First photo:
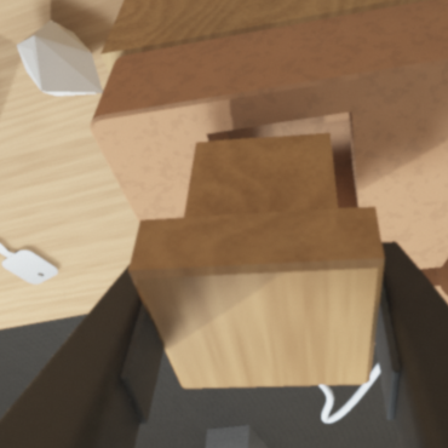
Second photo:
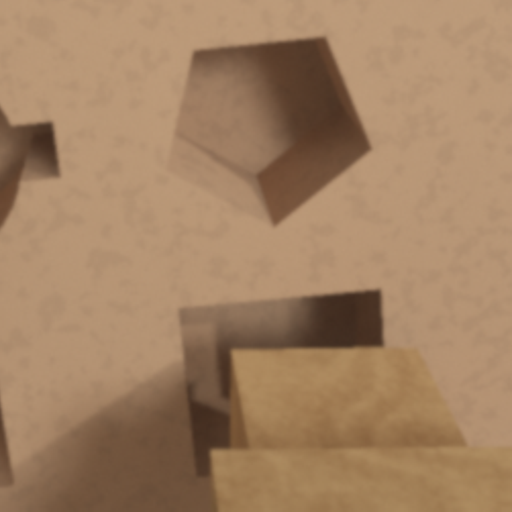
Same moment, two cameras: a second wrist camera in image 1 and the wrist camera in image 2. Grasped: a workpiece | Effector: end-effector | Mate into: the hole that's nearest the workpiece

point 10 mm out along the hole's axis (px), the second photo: [297, 430]
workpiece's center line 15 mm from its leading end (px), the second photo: [342, 497]
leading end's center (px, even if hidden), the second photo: [319, 422]
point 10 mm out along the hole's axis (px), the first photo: [288, 208]
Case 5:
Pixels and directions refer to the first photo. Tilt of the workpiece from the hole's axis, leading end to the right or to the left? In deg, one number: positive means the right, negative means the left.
0
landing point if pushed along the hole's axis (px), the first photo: [268, 169]
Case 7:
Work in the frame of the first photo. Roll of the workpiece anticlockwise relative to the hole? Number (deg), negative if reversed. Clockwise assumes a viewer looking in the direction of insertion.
-5
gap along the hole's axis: 5 mm
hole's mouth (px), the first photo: [288, 178]
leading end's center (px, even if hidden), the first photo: [268, 183]
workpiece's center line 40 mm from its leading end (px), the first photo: [265, 337]
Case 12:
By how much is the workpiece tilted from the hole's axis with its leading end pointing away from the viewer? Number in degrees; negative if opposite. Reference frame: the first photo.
0
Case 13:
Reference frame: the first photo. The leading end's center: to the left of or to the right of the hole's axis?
left
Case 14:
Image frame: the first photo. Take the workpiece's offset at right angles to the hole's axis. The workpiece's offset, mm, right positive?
-5 mm
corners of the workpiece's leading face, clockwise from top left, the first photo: [203, 142], [323, 134], [325, 219], [222, 225]
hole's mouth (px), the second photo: [286, 386]
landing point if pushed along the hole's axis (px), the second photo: [313, 401]
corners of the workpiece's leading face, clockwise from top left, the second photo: [238, 352], [405, 349], [396, 489], [236, 491]
